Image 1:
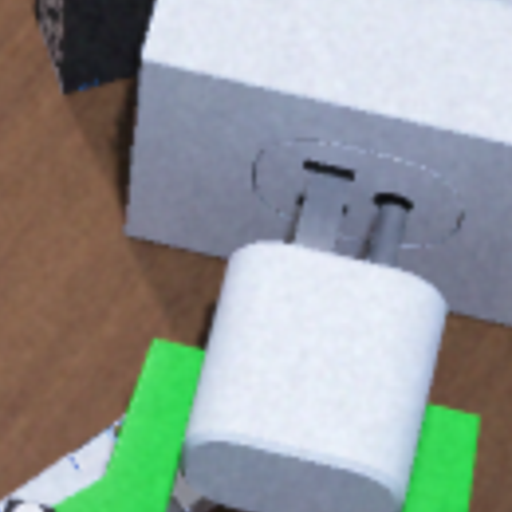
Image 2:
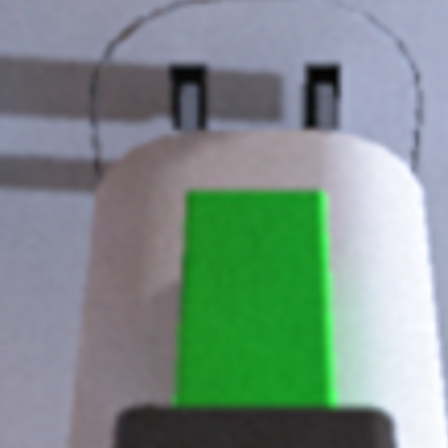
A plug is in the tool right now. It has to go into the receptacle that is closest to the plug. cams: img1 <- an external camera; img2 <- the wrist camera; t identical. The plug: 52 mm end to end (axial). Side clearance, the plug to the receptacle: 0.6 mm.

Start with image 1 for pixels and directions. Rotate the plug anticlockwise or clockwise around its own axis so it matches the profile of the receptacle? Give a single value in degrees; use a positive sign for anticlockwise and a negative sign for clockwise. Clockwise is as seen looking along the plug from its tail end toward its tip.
0
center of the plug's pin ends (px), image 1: (358, 200)
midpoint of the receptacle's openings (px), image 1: (356, 194)
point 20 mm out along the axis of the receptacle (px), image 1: (330, 303)
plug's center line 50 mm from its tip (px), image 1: (291, 478)
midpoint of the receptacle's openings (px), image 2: (255, 138)
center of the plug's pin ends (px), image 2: (257, 149)
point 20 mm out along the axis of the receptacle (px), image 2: (254, 283)
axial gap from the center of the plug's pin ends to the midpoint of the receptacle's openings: 1 mm
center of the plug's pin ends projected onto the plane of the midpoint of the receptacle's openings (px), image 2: (257, 141)
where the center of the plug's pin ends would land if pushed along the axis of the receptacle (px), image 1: (359, 194)
